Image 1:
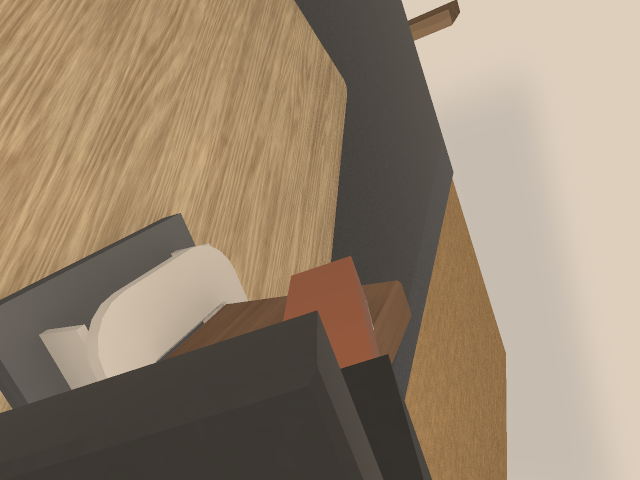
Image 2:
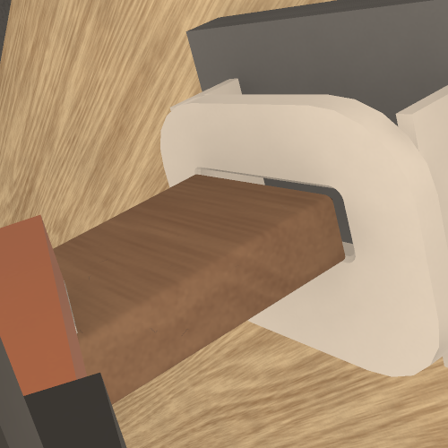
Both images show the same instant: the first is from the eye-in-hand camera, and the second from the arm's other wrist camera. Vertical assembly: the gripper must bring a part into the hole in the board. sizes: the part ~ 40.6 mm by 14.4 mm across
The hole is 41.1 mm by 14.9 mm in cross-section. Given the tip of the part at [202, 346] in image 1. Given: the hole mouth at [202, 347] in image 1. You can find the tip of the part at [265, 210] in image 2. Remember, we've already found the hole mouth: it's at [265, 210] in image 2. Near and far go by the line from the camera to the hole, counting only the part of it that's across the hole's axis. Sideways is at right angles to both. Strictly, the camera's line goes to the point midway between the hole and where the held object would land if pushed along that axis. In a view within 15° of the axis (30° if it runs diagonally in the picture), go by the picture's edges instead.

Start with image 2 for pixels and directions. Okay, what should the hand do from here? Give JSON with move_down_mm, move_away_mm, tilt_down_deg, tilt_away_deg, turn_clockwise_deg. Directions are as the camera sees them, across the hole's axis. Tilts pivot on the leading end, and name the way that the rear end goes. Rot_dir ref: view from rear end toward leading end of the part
{"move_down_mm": -0.1, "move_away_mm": 0.0, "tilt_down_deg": 0, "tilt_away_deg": 0, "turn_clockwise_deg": 0}
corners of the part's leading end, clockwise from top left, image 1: [160, 365], [224, 307], [236, 331], [175, 394]
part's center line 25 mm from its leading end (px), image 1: [254, 342]
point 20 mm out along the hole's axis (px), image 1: [243, 343]
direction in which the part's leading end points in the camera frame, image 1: [-0.86, 0.18, 0.48]
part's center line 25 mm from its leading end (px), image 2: [176, 260]
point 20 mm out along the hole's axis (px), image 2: [195, 249]
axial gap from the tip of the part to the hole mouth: 0.1 mm
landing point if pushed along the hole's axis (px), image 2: [265, 210]
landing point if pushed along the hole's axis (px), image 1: [202, 346]
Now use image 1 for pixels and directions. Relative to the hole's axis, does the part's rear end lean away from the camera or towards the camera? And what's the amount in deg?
0°
